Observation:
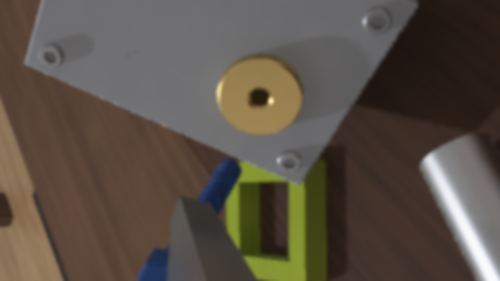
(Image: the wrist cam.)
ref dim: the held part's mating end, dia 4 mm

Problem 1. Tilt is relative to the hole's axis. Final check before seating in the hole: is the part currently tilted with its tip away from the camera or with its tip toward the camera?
It is tilted with its tip 4° away from the camera.

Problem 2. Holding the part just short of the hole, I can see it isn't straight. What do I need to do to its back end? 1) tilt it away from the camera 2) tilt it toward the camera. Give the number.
1

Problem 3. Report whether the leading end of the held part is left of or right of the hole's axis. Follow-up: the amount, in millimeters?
Left, 3.0 mm

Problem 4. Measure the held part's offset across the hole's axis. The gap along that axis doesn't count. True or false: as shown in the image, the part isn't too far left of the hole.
False

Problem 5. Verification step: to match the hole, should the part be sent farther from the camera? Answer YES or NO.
YES

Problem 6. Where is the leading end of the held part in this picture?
(231, 168)

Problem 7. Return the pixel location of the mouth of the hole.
(259, 99)

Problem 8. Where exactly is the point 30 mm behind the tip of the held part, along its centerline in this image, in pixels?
(167, 273)

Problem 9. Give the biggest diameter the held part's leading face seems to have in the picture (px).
23 px

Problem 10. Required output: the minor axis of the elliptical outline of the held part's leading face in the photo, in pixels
19 px

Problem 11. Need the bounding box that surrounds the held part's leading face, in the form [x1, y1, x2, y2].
[219, 158, 242, 178]

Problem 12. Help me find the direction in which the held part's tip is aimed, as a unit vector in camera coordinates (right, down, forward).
[0.33, -0.49, 0.81]

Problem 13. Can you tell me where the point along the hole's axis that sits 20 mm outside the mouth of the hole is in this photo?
(251, 148)

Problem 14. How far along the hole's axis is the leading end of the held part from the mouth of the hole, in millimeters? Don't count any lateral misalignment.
34.2 mm

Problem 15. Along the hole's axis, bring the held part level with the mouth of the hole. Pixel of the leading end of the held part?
(248, 79)
